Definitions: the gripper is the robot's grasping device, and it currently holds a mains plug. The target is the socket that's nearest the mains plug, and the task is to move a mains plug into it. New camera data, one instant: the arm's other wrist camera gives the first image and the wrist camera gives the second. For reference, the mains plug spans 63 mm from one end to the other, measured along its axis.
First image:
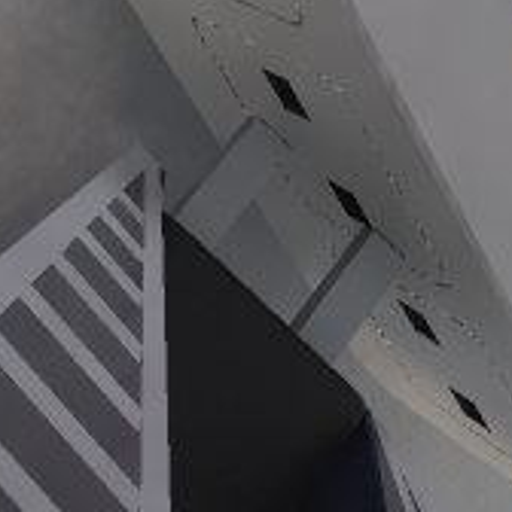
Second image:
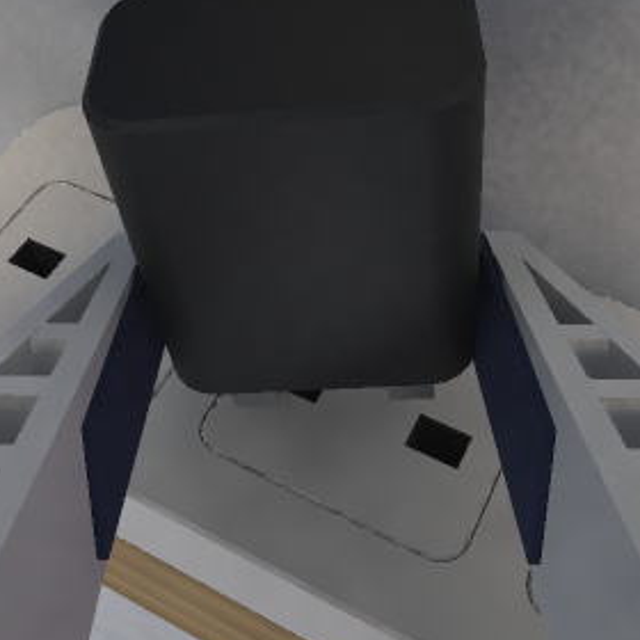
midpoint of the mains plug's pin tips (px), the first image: (329, 186)
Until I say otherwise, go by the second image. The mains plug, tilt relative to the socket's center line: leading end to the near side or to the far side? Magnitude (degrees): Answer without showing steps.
near side, 2°
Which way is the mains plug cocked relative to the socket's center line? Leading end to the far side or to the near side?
near side
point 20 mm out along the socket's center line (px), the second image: (373, 331)
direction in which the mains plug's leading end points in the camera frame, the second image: [0.13, 0.67, 0.73]
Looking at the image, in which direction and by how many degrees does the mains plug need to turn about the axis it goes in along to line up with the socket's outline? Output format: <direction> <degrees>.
clockwise 27
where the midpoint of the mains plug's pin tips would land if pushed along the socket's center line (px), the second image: (333, 397)
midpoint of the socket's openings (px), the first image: (319, 151)
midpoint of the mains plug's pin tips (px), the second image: (333, 392)
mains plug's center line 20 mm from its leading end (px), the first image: (232, 311)
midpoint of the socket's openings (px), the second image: (367, 408)
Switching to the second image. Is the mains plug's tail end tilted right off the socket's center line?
no
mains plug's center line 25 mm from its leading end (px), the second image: (317, 283)
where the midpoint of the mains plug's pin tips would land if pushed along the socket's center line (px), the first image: (337, 178)
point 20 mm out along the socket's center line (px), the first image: (213, 265)
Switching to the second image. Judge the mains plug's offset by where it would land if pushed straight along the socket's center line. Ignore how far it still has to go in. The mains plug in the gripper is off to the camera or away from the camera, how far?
Away from the camera, 1.4 mm.
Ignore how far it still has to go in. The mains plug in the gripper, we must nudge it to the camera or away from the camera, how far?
To the camera, 1.4 mm.
